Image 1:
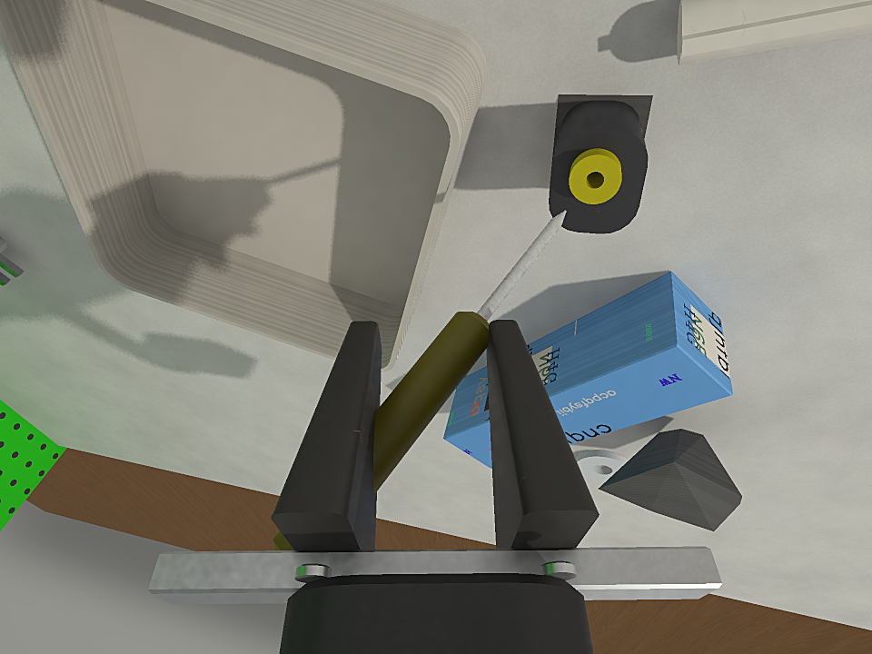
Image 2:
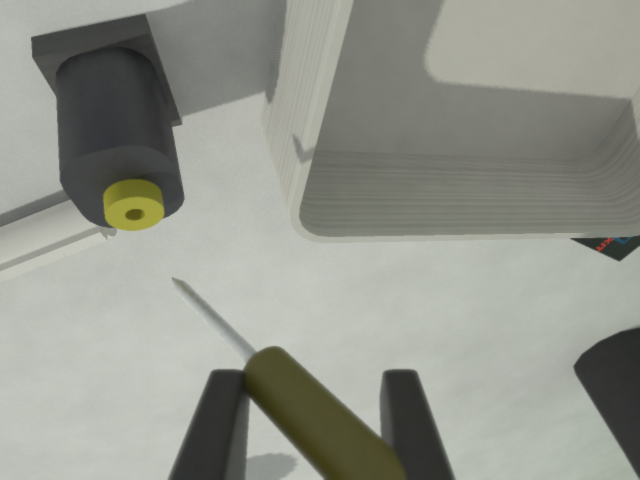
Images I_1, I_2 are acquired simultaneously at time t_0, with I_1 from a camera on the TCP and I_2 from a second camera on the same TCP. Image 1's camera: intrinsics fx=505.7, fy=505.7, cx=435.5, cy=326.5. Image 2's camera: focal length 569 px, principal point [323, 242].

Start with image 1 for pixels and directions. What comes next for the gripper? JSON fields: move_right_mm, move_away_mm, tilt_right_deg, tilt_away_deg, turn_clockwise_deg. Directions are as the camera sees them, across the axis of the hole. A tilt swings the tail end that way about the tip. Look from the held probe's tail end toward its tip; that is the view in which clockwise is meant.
{"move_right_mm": 6.7, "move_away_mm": -0.4, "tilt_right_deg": 26, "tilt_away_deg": -24, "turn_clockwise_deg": 0}
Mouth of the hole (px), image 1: [595, 180]
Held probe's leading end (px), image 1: [565, 210]
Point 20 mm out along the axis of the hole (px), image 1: [594, 209]
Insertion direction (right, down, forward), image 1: [0.26, -0.58, 0.77]
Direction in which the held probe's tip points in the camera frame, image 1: [0.60, -0.73, 0.31]
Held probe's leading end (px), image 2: [172, 278]
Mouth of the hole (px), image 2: [135, 214]
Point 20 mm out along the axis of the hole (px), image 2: [143, 284]
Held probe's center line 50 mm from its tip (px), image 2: [298, 404]
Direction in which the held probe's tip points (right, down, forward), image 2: [-0.61, -0.38, 0.69]
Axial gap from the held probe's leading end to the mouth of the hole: 20.6 mm
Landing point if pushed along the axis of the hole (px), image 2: [161, 206]
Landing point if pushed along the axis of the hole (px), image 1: [569, 181]
